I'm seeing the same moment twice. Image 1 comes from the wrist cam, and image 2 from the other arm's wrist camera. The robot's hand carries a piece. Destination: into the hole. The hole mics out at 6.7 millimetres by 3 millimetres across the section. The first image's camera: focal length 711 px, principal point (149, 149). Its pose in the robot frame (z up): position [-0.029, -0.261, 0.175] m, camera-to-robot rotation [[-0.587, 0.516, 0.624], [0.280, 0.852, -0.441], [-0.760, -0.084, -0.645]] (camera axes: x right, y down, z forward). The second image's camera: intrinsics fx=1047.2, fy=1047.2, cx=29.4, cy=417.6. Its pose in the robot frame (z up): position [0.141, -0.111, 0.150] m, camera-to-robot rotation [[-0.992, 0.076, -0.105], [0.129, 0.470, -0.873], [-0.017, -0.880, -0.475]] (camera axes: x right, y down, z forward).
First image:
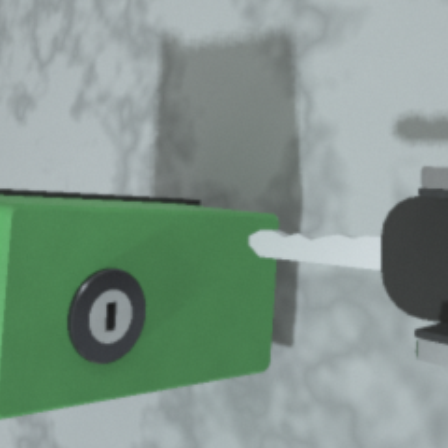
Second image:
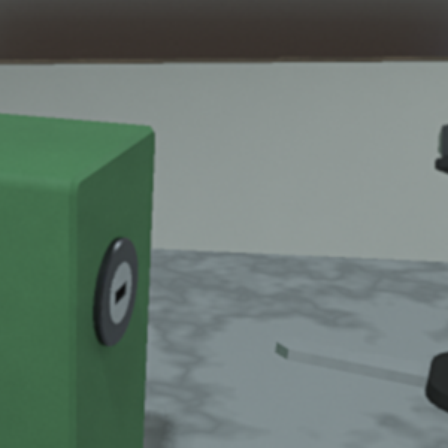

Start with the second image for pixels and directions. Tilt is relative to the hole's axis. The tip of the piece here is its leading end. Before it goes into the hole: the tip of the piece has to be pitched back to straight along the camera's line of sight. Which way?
Away from the lens
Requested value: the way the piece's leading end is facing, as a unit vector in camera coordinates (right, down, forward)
[-0.92, -0.22, 0.31]
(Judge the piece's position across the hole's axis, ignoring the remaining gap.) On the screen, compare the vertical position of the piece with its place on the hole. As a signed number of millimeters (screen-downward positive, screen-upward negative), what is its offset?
+5.8 mm
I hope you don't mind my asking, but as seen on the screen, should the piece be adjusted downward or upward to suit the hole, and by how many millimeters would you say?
Upward, 5.8 mm
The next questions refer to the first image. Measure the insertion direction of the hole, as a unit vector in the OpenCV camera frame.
[-0.65, -0.01, 0.76]
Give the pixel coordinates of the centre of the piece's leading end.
(252, 240)
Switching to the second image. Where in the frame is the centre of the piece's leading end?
(276, 345)
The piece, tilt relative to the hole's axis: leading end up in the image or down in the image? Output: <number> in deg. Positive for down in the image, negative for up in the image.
-3
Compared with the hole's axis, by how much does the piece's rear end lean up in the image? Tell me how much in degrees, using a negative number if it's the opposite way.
-3
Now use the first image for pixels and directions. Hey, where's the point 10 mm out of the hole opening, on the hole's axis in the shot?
(138, 325)
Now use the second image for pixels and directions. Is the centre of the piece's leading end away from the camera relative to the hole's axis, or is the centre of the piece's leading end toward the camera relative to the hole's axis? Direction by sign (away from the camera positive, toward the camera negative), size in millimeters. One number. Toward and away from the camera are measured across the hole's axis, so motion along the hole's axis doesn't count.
25.0
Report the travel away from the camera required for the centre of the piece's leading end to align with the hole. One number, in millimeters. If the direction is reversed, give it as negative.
-25.0
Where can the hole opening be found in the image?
(120, 292)
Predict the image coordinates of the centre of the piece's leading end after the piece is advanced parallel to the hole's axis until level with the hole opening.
(150, 325)
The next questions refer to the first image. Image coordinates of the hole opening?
(110, 316)
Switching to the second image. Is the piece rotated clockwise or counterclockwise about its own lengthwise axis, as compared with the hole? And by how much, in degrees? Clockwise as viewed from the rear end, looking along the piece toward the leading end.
counterclockwise, 3°
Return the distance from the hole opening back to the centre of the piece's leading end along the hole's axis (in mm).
28.1 mm
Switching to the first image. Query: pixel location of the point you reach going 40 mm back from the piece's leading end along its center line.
(434, 257)
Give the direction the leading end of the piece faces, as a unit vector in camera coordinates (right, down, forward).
[-0.69, 0.02, 0.72]
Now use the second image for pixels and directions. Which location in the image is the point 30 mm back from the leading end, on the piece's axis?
(423, 374)
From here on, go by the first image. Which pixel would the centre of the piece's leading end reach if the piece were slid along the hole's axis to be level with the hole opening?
(166, 228)
